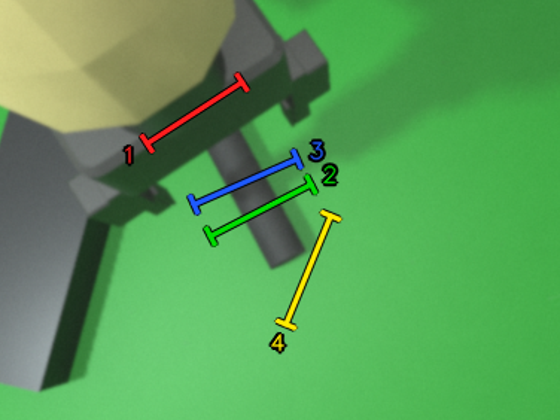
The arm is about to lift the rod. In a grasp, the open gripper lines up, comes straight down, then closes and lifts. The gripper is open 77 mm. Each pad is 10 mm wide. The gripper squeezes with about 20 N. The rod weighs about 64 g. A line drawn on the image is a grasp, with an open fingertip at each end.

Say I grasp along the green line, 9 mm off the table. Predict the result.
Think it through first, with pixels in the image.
Open fingertips: (210, 236) and (311, 184)
Way in: clear.
The fingers overlap it by 18 mm from their tips.
Width at the pads: 26 mm
Once gripped, the pads press on it head-on.
Weight: about 64 g
Center of mass: (245, 180), 22 mm horizontally from the middle of where it's gripped
The pads can hold that.
Answer: It's held firmly, and lifts cleanly.
